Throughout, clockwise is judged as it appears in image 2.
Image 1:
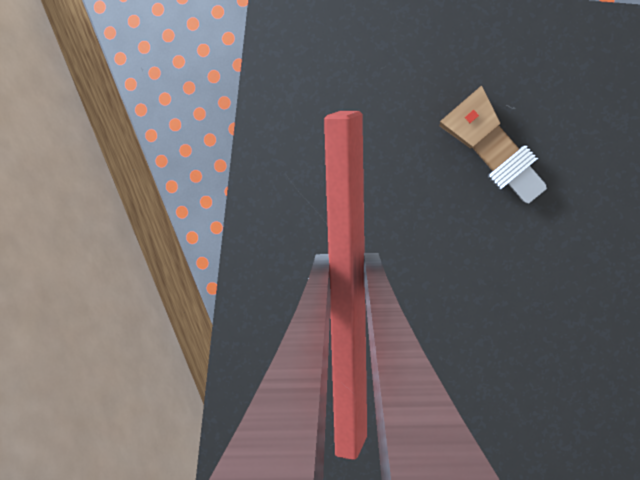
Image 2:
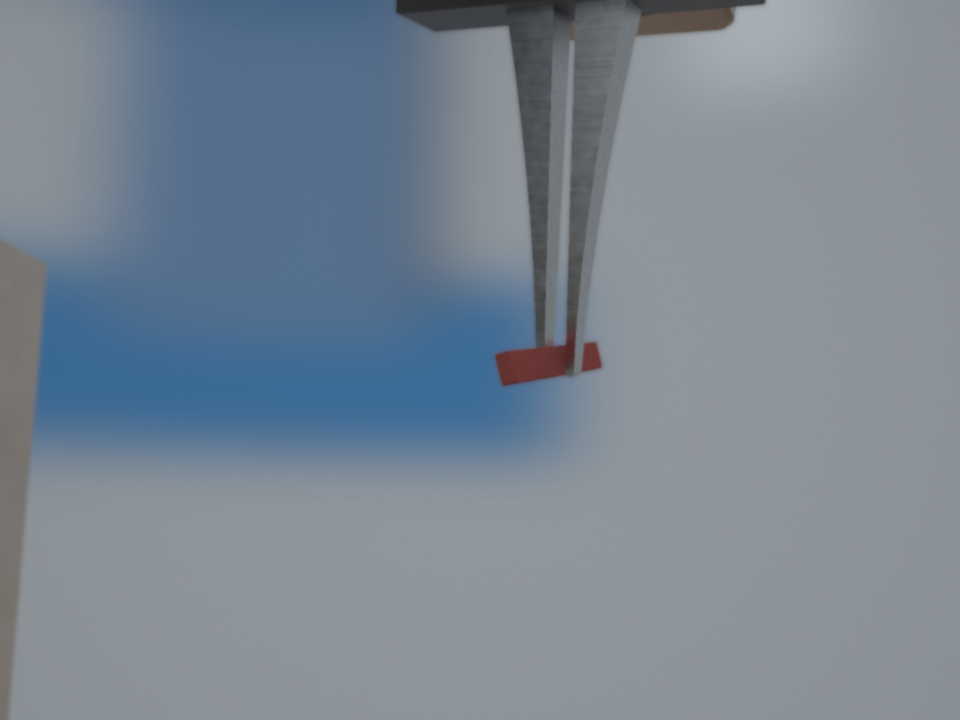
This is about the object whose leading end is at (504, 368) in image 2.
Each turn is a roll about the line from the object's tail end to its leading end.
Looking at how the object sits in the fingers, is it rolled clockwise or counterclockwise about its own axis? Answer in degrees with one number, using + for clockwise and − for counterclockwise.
-17

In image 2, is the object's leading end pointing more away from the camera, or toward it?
Toward
